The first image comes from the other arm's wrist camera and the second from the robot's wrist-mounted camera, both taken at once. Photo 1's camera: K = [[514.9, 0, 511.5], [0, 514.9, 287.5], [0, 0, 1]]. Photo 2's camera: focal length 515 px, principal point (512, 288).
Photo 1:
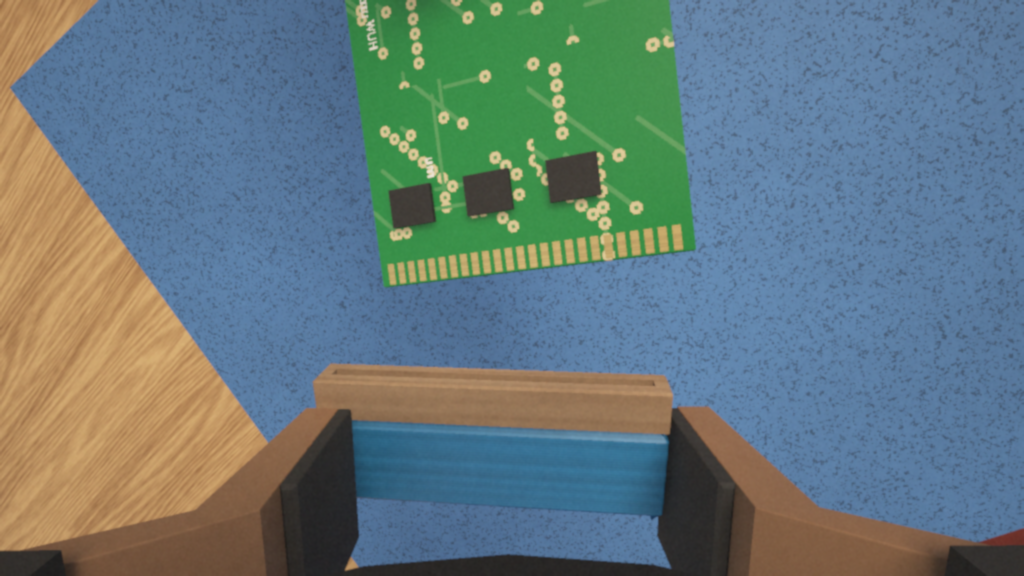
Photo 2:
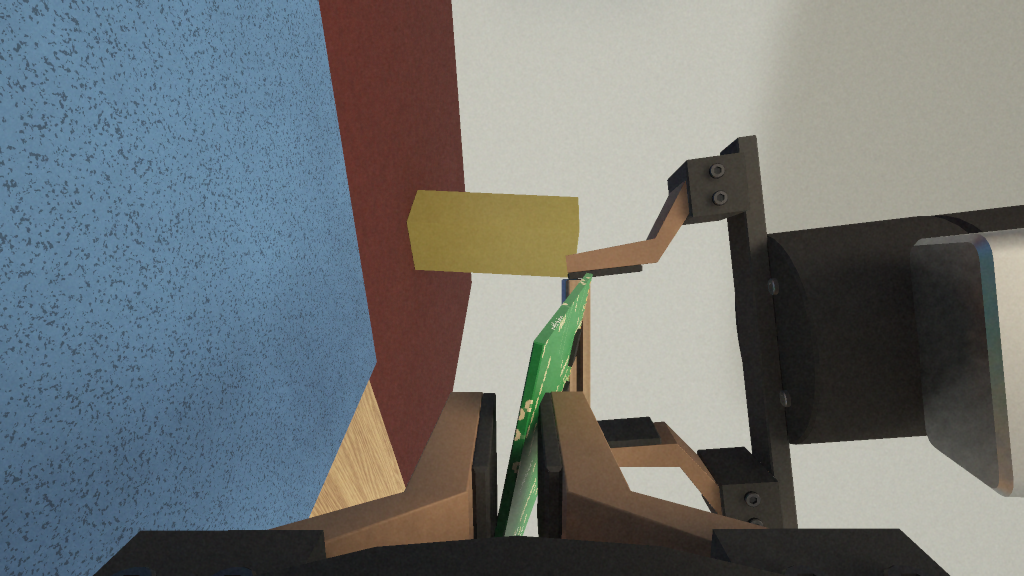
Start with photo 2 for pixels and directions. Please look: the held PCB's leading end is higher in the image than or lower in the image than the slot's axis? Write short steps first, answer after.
Leading end at (569, 366), slot at (579, 374)
Gap along the axis ≈ 16.7 mm
Pushed straight in, it lands at (563, 356)
Its miss has a component of 18.2 px toward the top of the picture
Scale that way ≈ 3.28 px/mm
Offset = 18.2 / 3.28 = 5.5 mm
Final answer: higher
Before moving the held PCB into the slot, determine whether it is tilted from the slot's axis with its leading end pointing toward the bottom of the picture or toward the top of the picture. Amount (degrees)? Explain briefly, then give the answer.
Leading end at (569, 366)
50 mm back along its center line: (529, 454)
If it were straight, that would be at (598, 418)
The difference has a component of 39.1 px toward the bottom of the picture
At about 5.63 px/mm, that's 39.1 / 5.63 = 6.9 mm
Its back end leans asin(6.9 / 50) = 8° that way, so its leading end points toward the top of the picture
Final answer: up, 8°
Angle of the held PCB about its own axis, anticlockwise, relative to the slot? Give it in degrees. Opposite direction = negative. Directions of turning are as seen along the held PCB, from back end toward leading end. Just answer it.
-12
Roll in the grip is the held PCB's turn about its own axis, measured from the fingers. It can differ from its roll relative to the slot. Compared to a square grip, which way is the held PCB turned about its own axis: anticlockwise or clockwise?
clockwise
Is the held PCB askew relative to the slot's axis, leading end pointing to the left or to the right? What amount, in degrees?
right, 14°
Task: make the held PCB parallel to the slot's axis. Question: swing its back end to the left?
no
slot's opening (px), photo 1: (489, 377)
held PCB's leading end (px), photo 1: (525, 270)
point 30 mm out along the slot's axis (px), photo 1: (484, 191)
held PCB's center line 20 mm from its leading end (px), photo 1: (509, 146)
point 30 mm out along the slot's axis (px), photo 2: (594, 398)
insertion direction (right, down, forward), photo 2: [0.01, -0.03, 1.00]
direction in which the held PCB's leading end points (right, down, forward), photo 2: [0.25, -0.17, 0.95]
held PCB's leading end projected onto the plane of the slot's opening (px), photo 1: (525, 365)
